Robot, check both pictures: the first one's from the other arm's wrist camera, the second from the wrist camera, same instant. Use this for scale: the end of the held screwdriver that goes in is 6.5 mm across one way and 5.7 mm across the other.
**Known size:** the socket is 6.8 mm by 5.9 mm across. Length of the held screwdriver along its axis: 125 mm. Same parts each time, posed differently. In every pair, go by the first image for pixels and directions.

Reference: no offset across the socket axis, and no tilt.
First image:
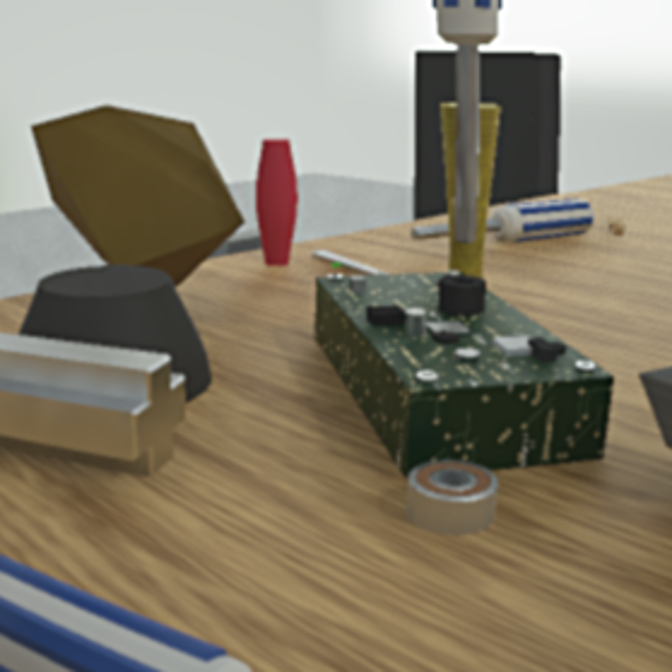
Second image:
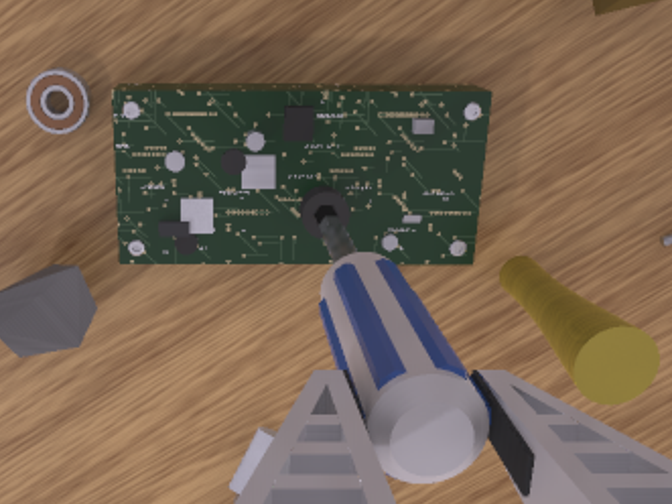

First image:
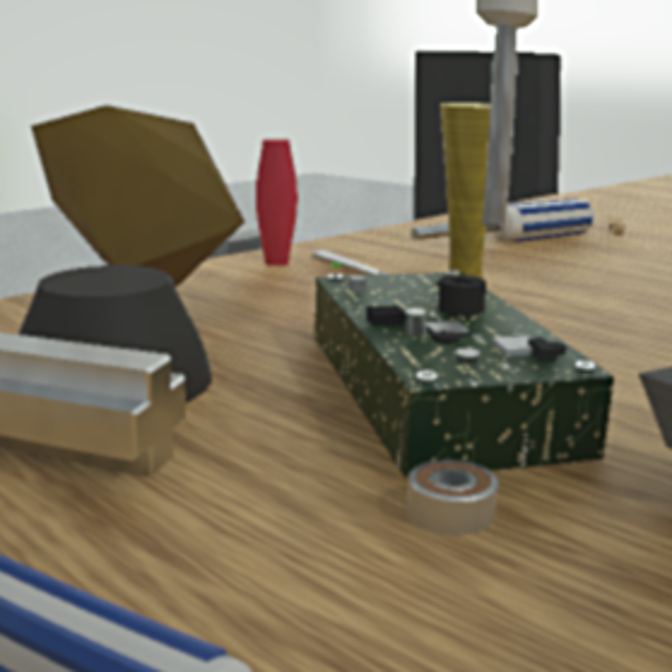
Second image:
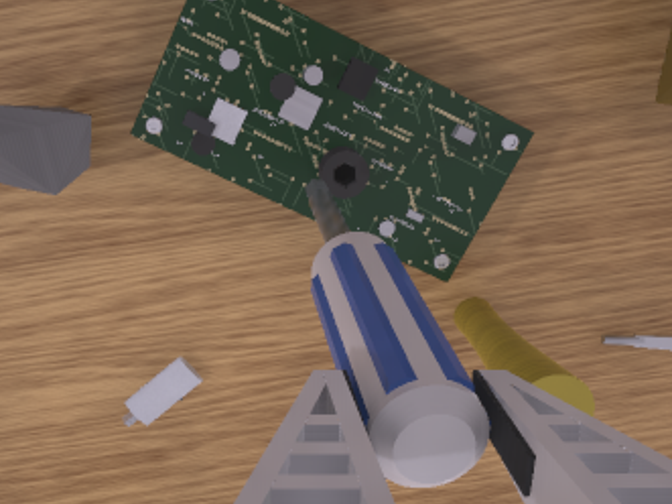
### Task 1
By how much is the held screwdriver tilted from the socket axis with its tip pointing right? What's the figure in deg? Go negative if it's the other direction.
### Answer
-3
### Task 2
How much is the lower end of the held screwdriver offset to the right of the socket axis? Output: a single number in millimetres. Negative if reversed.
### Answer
+8
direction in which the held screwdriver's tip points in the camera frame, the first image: [-0.05, 0.98, 0.17]

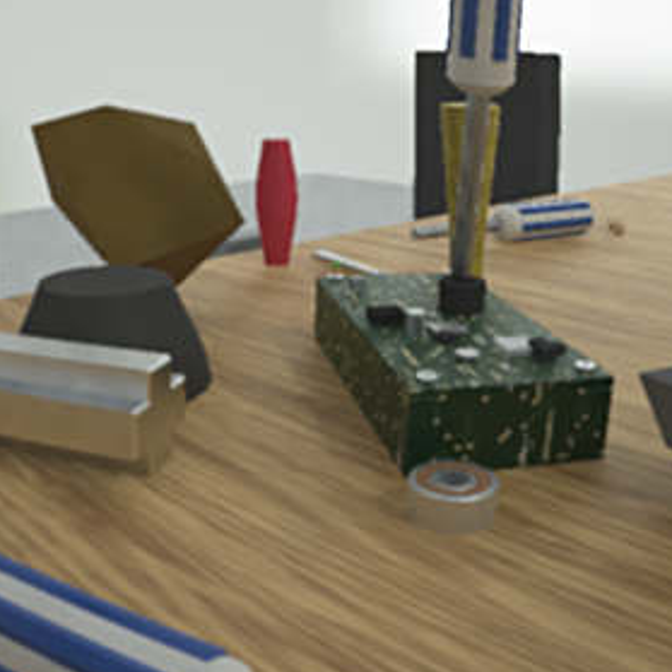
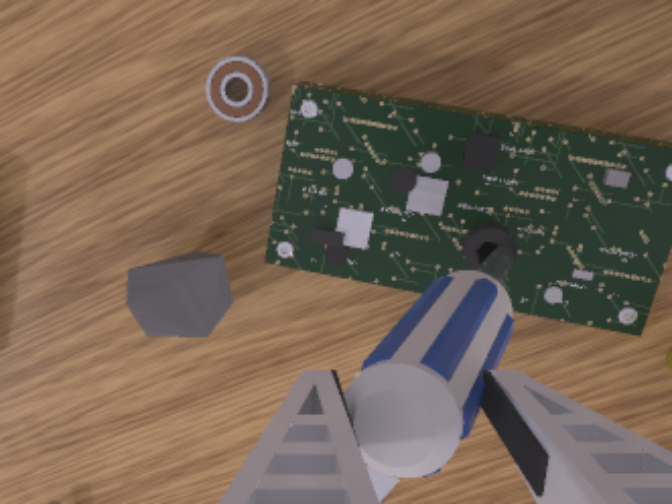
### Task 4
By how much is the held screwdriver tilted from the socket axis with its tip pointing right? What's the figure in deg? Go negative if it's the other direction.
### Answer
-4
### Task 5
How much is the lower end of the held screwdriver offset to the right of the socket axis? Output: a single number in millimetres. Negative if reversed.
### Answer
-1
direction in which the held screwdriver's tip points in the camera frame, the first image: [0.02, 0.90, 0.44]
